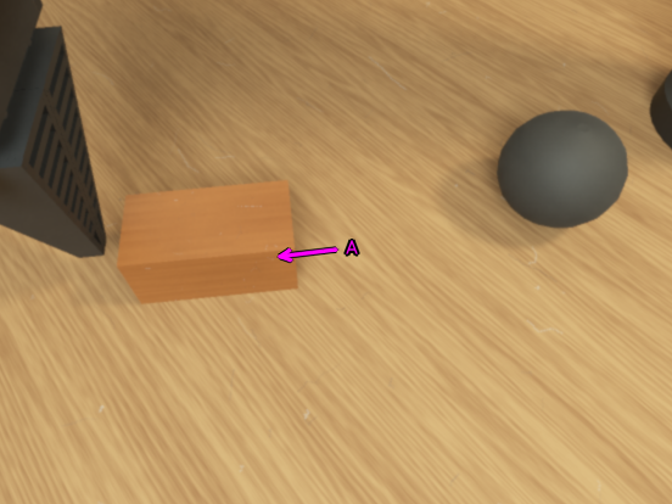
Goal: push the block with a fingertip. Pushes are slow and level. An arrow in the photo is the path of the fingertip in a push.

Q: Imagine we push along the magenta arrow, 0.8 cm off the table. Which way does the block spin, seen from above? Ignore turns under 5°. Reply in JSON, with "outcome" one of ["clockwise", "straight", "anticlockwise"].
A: {"outcome": "straight"}
